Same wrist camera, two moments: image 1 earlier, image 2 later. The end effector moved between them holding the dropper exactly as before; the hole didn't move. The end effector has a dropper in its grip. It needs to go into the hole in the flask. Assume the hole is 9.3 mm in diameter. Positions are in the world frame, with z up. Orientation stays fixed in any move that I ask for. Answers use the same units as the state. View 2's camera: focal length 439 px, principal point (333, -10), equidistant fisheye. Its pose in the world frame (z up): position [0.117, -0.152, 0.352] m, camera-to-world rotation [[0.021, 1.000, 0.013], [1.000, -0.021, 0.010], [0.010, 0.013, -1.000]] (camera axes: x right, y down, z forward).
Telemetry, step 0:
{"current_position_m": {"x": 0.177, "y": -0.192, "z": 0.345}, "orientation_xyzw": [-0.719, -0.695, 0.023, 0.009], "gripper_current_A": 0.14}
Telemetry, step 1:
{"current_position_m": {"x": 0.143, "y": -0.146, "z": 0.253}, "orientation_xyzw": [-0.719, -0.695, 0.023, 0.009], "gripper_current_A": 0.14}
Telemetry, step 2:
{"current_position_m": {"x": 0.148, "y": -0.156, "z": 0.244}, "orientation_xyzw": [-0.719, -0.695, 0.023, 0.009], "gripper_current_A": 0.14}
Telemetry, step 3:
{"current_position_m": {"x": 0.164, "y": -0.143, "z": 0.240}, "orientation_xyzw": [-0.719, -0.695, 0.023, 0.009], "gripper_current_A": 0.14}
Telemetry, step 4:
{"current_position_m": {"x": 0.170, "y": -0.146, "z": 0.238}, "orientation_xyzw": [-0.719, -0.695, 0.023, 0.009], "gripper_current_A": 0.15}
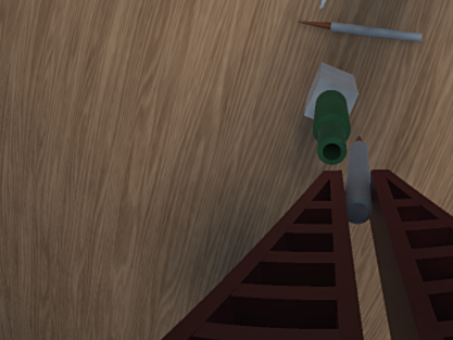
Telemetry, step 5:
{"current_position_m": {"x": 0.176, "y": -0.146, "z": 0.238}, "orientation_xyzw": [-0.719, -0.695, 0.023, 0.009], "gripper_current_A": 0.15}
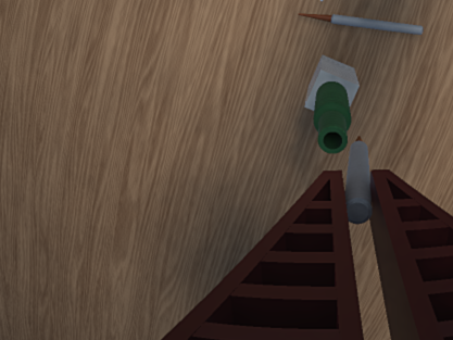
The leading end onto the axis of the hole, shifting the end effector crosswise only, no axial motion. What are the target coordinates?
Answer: {"x": 0.180, "y": -0.158, "z": 0.238}

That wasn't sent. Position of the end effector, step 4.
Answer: {"x": 0.170, "y": -0.146, "z": 0.238}
